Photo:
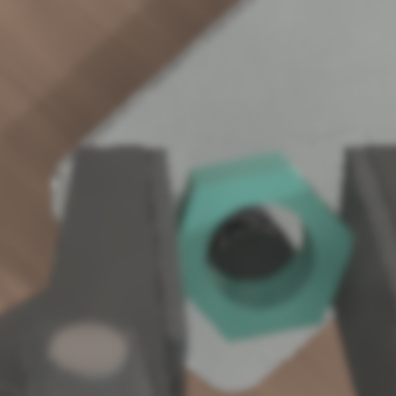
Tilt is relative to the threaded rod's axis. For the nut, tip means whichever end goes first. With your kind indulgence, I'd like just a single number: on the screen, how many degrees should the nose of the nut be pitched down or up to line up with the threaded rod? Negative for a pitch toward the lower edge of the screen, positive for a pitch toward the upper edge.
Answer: -5°
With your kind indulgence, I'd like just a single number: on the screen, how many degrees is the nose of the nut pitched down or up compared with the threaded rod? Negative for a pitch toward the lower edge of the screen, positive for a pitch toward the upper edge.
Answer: +5°
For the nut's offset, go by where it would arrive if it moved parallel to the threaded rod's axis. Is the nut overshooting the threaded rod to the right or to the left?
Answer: left
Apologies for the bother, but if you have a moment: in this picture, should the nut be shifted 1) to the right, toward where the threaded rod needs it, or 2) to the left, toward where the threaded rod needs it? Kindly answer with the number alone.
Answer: 1
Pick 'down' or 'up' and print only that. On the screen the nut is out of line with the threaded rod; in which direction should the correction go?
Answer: down
